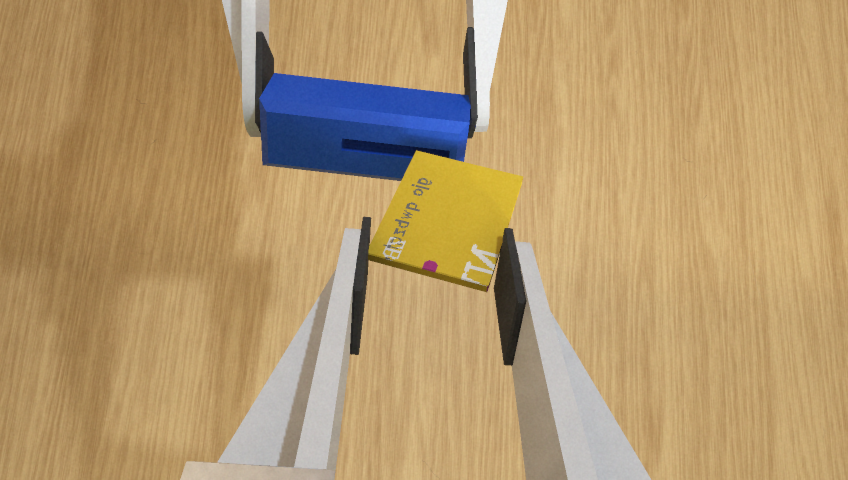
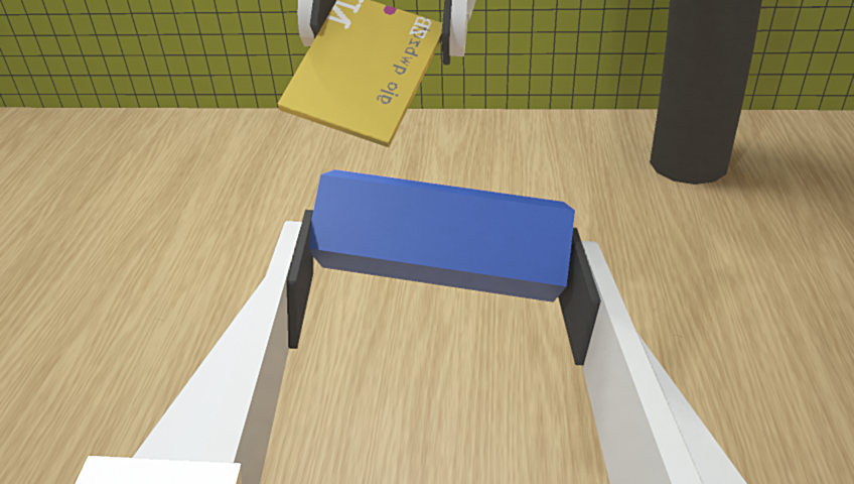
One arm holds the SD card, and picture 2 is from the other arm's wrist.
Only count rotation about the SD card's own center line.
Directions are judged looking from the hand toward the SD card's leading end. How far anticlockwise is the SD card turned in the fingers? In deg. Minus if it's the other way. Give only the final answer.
2
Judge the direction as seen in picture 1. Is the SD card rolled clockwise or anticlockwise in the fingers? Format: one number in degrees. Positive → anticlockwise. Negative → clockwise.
2
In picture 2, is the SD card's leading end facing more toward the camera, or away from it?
toward
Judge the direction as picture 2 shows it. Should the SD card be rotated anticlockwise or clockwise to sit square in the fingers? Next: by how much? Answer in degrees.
2° anticlockwise
